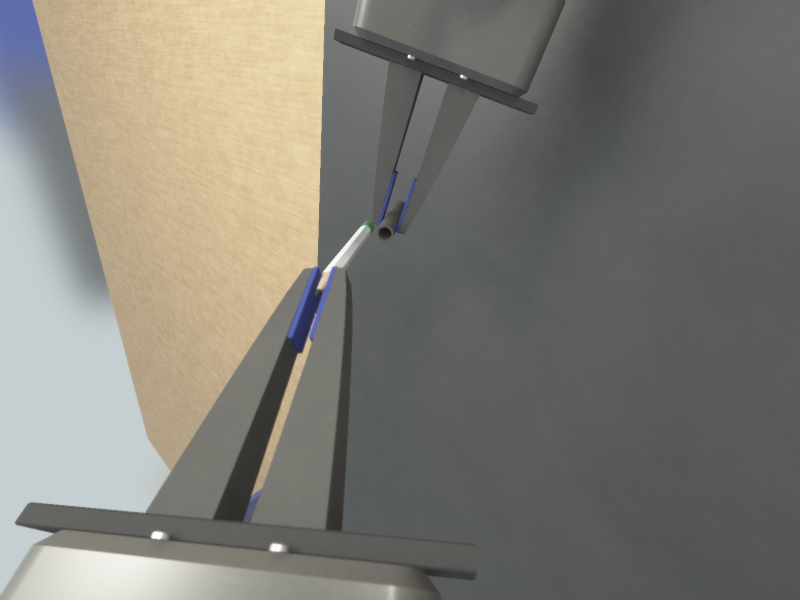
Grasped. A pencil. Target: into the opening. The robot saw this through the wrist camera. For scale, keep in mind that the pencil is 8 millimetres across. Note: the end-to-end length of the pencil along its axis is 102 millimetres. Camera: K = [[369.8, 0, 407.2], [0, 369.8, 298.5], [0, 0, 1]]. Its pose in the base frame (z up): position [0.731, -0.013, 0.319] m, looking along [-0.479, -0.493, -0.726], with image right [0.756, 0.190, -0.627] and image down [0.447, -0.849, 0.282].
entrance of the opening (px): (384, 233)
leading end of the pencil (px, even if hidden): (368, 226)
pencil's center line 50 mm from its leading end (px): (348, 252)
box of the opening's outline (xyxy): [378, 227, 391, 239]
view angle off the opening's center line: 22°
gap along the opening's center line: 14.0 mm
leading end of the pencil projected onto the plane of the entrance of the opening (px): (373, 220)
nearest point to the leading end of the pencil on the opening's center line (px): (381, 240)

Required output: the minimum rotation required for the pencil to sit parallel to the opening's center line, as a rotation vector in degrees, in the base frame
[1, 0, 0]

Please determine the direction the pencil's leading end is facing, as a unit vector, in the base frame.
[-0.53, -0.01, -0.85]

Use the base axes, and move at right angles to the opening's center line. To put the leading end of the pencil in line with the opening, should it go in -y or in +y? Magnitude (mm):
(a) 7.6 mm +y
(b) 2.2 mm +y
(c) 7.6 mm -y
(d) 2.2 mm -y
c

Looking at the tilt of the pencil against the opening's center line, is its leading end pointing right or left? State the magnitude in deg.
0°

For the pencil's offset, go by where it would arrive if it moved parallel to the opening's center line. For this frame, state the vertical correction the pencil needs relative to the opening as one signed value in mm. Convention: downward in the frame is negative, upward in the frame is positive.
-9.4 mm

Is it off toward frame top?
Yes
